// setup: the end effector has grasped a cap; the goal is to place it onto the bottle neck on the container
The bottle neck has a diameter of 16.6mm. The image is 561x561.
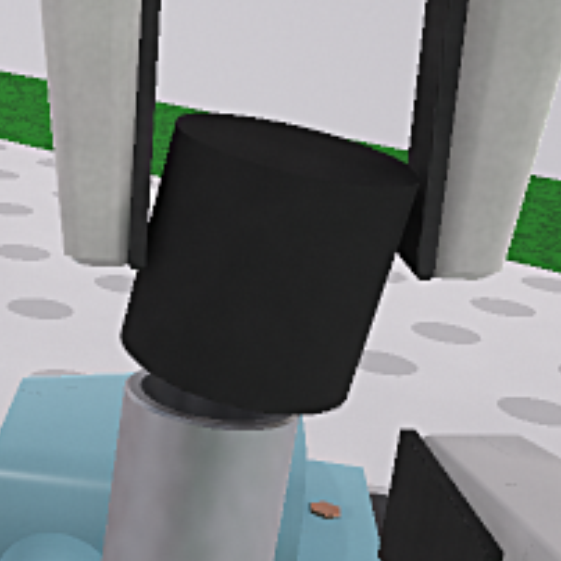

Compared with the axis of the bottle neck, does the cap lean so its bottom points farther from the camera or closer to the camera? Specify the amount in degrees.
Farther, 1 deg

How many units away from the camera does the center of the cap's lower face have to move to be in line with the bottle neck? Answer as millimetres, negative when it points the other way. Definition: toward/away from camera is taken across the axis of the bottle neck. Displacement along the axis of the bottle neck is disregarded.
-1.0

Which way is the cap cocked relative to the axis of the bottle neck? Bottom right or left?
Left

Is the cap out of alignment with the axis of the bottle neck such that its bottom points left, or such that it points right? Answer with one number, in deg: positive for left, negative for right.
7
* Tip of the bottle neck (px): [211, 392]
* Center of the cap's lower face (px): [231, 363]
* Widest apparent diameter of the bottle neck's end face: 177 px
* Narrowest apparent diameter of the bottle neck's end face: 60 px
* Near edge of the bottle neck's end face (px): [206, 424]
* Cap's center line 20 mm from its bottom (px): [291, 162]
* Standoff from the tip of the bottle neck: 2.9 mm
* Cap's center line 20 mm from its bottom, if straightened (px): [264, 156]
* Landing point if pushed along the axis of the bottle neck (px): [227, 391]
